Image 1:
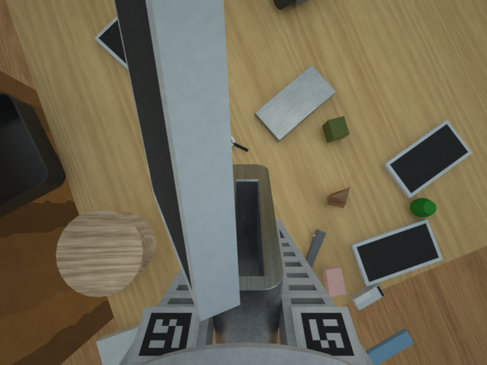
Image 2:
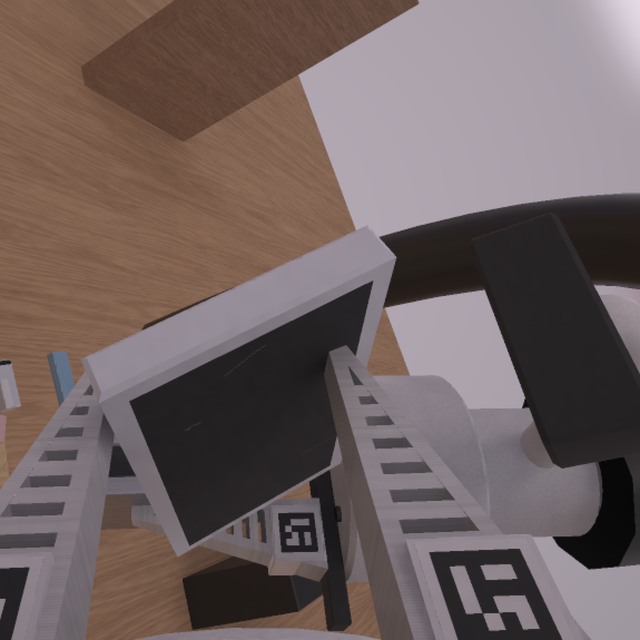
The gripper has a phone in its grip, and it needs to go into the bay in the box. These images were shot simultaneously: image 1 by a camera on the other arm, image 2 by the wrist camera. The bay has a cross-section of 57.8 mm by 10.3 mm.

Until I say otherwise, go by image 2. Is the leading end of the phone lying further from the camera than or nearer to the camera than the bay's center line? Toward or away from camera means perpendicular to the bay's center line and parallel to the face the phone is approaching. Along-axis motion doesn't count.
nearer
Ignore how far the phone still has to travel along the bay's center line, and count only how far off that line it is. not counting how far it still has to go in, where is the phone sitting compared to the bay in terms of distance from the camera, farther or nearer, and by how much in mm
nearer, 19.3 mm
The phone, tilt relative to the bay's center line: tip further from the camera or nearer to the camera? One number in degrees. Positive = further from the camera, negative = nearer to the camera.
+1.4
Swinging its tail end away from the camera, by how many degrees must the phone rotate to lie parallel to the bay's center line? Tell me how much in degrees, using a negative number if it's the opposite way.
+1.4
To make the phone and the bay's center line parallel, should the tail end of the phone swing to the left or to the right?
right
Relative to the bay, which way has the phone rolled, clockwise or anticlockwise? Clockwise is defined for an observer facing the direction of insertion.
anticlockwise
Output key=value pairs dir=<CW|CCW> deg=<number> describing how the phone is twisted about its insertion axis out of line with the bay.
dir=CCW deg=25.6
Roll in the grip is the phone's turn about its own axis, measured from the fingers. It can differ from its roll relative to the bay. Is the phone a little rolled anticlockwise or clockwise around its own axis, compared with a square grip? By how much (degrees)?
25.7° anticlockwise
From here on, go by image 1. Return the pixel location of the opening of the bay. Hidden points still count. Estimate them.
[247, 216]
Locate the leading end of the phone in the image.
[185, 238]
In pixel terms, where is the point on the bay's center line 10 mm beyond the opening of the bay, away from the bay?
[247, 194]
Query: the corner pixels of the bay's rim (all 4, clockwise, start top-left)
[236, 180], [257, 180], [264, 274], [229, 274]
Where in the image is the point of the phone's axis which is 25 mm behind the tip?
[172, 156]
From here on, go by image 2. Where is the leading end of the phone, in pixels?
[255, 496]
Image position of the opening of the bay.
[171, 457]
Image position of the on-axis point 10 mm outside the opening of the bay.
[168, 446]
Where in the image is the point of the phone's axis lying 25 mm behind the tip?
[253, 469]
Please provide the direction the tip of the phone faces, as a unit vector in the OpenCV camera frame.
[0.06, 0.63, 0.78]
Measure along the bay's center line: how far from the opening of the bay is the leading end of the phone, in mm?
12.2 mm
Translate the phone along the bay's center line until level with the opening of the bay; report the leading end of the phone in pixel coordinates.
[254, 508]
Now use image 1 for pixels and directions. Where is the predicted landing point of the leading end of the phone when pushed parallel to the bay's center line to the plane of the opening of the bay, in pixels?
[190, 269]
